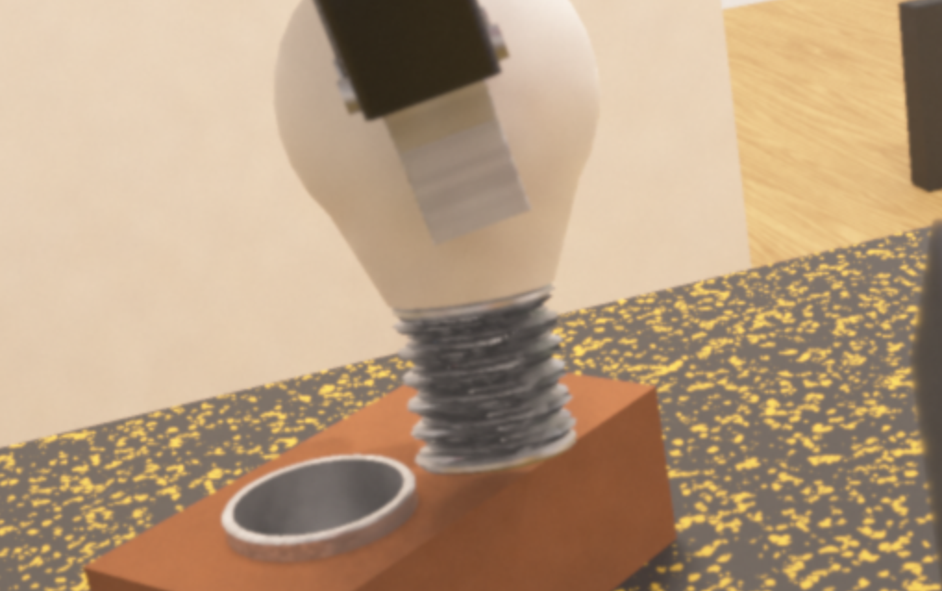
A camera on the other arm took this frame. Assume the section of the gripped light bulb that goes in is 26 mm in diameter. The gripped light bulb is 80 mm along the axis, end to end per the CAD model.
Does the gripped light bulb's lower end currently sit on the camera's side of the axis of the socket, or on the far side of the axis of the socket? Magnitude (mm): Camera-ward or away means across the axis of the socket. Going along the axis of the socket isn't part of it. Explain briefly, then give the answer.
Leading end at (498, 454), socket at (318, 495)
Gap along the axis ≈ 4.3 mm
Pushed straight in, it lands at (502, 478)
Its miss has a component of 20.9 px towards the camera
Scale that way ≈ 2.58 px/mm
Offset = 20.9 / 2.58 = 8.1 mm
Answer: camera's side, 8.1 mm

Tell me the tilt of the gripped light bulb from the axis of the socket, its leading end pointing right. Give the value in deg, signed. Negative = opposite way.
-1

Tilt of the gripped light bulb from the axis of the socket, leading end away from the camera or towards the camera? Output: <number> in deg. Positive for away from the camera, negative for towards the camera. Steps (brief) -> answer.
If it were straight, the gripped light bulb would be seen about 66° from end-on
It's seen about 77° from end-on
Its back end leans 77 - 66 = 11° away from the camera, so its leading end points towards the camera
Answer: -11

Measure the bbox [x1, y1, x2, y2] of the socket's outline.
[232, 458, 403, 536]

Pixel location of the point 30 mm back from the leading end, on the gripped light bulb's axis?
(467, 266)

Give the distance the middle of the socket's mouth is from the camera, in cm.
28.2 cm

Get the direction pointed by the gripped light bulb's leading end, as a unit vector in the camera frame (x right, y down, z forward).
[0.14, 0.97, 0.20]

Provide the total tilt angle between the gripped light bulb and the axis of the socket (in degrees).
11°

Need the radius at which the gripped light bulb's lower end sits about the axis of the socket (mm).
29.9 mm
